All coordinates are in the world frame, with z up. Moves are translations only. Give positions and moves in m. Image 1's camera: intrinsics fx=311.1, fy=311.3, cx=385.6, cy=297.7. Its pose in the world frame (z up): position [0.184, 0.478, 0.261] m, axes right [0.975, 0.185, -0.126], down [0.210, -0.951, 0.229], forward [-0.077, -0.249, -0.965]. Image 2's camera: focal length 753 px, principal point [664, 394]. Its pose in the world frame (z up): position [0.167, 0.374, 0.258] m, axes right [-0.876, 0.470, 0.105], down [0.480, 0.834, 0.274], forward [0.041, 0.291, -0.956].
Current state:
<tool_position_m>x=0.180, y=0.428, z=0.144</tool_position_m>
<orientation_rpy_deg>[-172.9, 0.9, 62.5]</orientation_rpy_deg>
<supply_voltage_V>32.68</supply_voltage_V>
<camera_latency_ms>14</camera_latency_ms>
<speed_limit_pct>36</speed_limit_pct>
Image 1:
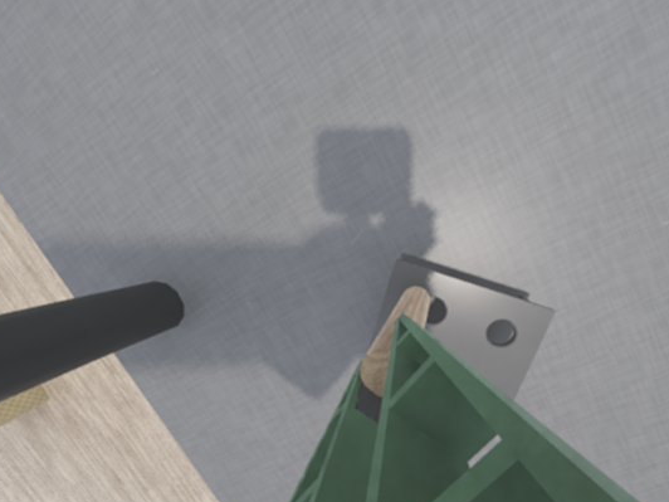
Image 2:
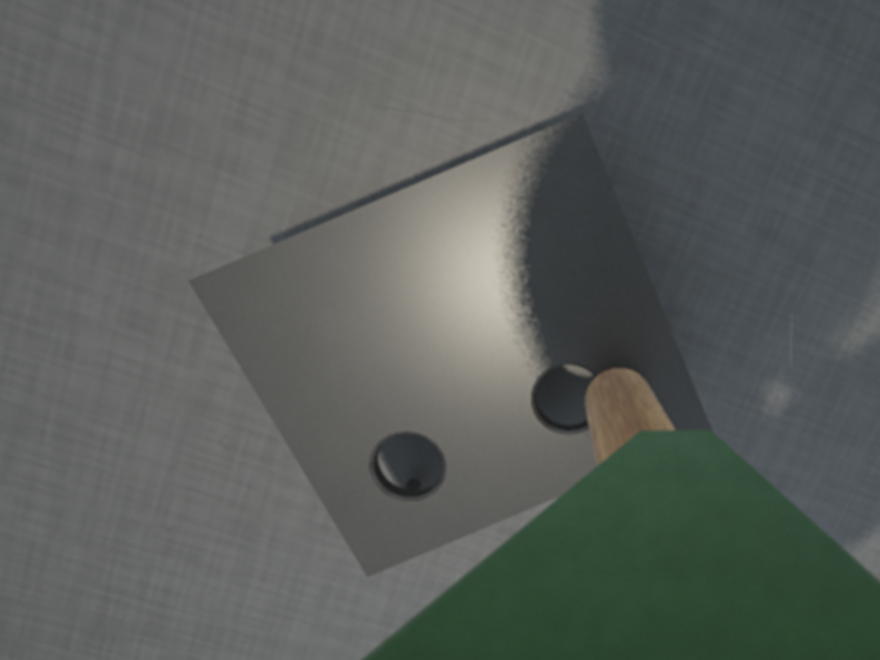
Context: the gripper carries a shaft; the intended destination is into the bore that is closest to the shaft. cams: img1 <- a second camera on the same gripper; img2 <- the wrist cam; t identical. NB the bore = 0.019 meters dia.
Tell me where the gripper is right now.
x=0.180, y=0.428, z=0.144
